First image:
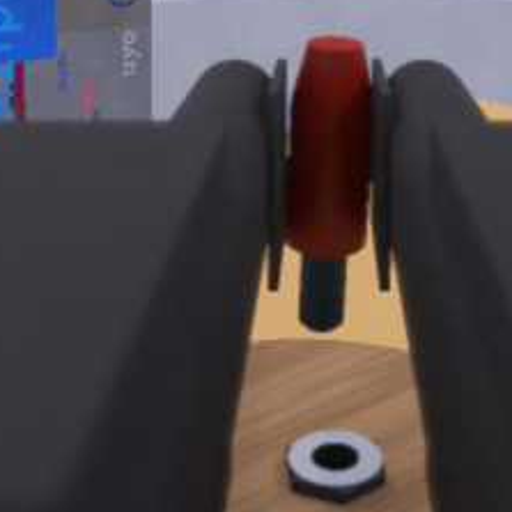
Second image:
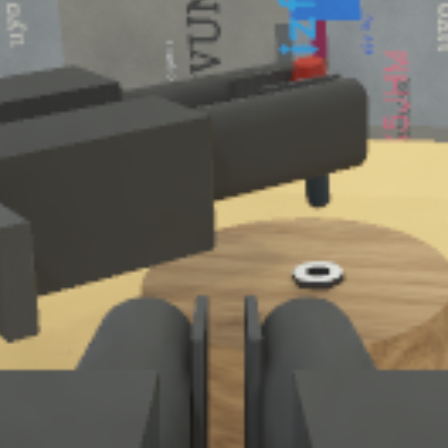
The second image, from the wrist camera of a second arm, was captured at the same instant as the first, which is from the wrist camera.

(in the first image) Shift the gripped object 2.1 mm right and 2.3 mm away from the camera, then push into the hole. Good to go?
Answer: No. That move goes the wrong way. Tilt the gripped object's back end 4° away from the camera, pivoting on its tip. Shift the gripped object 2.1 mm right and 2.3 mm toward the camera. Then slide it straight in.
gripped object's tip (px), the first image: (320, 324)
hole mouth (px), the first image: (335, 457)
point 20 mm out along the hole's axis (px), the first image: (338, 298)
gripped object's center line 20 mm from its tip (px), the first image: (329, 166)
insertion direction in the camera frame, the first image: [-0.02, 0.99, 0.15]
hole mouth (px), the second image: (317, 271)
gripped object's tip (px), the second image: (318, 204)
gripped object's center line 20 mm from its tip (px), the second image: (312, 123)
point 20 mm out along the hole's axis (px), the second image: (315, 191)
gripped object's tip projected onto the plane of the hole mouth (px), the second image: (320, 266)
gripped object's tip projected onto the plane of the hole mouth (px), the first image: (318, 445)

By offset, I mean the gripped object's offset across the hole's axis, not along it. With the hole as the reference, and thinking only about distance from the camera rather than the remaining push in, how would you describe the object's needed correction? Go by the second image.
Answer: Closer to the camera

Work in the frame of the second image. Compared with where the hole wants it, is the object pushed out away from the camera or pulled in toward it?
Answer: Pushed out

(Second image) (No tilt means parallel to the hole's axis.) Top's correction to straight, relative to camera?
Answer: 4° away from the camera.

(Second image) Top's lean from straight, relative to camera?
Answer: 4° toward the camera.
